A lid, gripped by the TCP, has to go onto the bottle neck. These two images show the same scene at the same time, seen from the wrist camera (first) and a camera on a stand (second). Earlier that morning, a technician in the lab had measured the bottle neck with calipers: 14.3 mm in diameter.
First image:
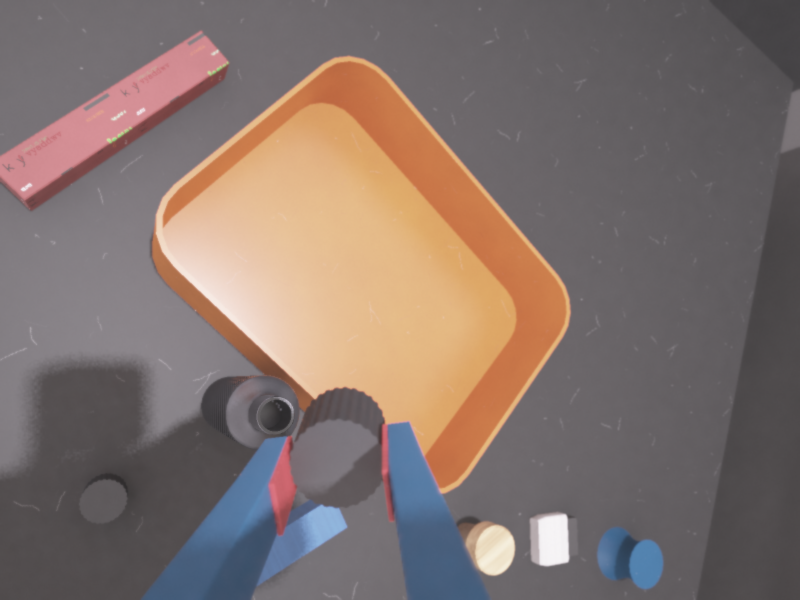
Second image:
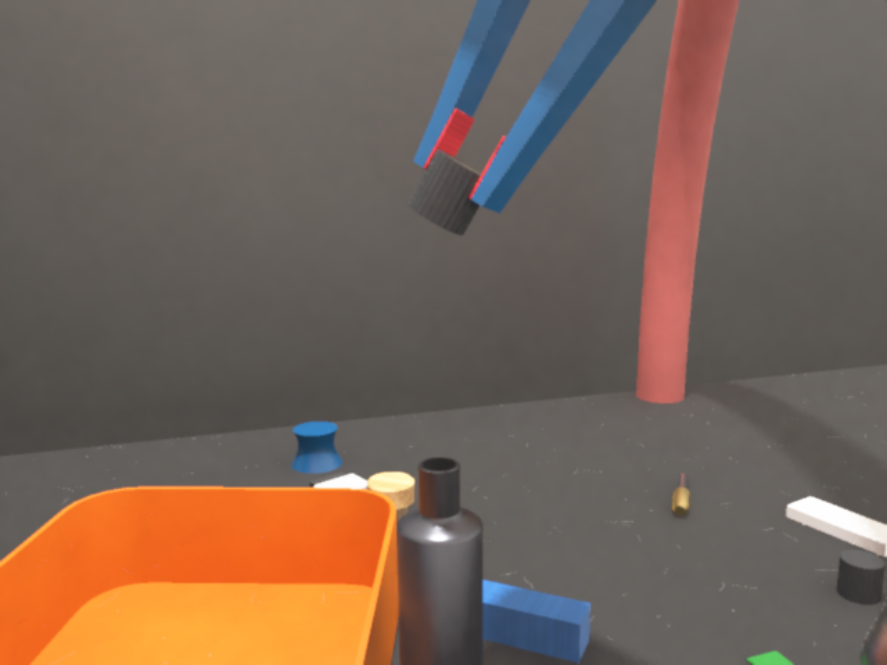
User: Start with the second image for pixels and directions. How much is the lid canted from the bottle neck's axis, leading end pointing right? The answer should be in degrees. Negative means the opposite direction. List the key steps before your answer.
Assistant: Leading end at (435, 219)
10 mm back along its center line: (451, 191)
If it were straight, that would be at (435, 187)
The difference has a component of 15.7 px right
At about 3.2 px/mm, that's 15.7 / 3.2 = 4.9 mm
Its back end leans asin(4.9 / 10) = 29° that way, so its leading end points left
Final answer: -29
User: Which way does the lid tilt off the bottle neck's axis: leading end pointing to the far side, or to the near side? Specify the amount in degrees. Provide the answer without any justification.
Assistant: far side, 5°
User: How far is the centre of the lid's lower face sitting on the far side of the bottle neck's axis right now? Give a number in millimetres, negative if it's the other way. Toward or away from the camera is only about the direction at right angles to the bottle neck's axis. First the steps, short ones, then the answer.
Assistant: The second image: leading end at (435, 219), bottle neck at (438, 464)
The first image: leading end at (344, 426), bottle neck at (276, 415)
Let g be the gap along the axis, d the offset away from the second image's camera, and s the offset to the right in the second image
s ≈ 0.0 mm
In the second image it looks 76.1 mm out along the axis: 0.93 g + 0.37 d = 76.1
In the first image it looks 16.1 mm out along the axis: 0.23 g + 0.89 d - 0.4 s = 16.1
Solving: g = 83.2 mm, d = -3.4 mm
Final answer: -3.4
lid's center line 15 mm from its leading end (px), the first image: (339, 455)
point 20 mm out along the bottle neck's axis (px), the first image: (289, 418)
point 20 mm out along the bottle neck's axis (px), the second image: (438, 408)
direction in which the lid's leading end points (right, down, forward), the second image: [-0.48, 0.84, 0.25]
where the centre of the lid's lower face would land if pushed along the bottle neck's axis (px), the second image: (439, 468)
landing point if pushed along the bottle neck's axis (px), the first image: (269, 409)
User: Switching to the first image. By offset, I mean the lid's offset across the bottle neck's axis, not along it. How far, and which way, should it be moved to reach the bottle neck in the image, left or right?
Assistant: 2.7 mm right
